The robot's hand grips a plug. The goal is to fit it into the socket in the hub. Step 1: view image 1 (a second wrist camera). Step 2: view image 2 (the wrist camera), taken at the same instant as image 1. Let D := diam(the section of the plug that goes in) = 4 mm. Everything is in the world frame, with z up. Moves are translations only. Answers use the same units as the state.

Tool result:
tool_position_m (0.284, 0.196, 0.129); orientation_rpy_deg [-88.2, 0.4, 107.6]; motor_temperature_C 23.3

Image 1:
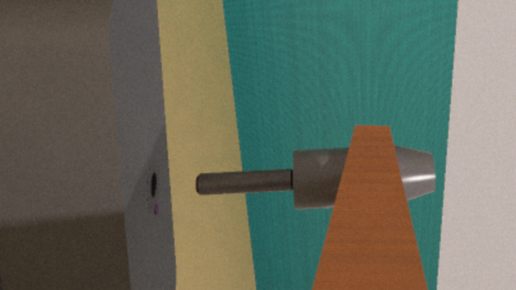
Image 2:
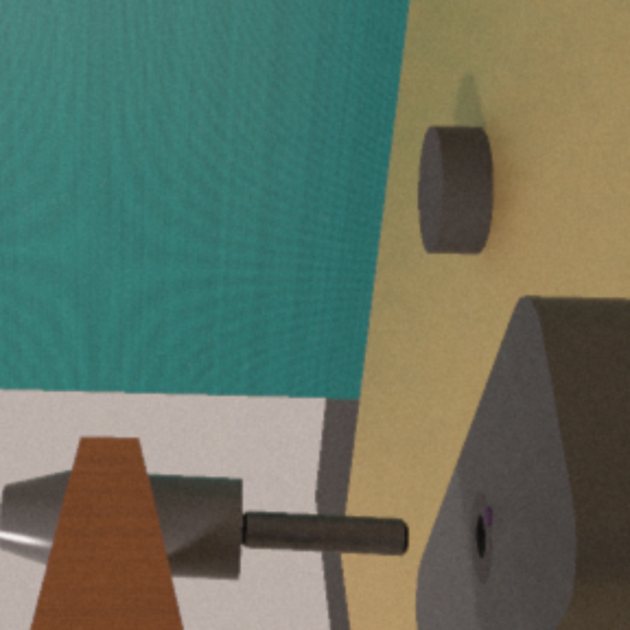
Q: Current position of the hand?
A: (0.284, 0.196, 0.129)
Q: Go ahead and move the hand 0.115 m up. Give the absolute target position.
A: (0.284, 0.196, 0.244)
